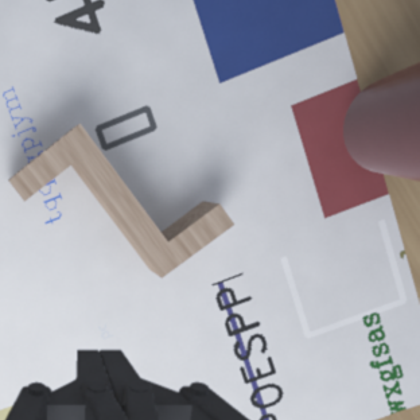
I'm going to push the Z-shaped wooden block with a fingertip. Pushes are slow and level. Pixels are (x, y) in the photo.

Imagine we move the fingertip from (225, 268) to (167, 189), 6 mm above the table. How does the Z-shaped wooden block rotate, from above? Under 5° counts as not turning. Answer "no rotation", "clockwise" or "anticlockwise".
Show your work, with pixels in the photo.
In the photo, it goes mostly up.
The center of mass is at (117, 201).
The push's line passes right of the center of mass.
Pushing up, right of the center of mass, turns it counterclockwise.
Answer: anticlockwise
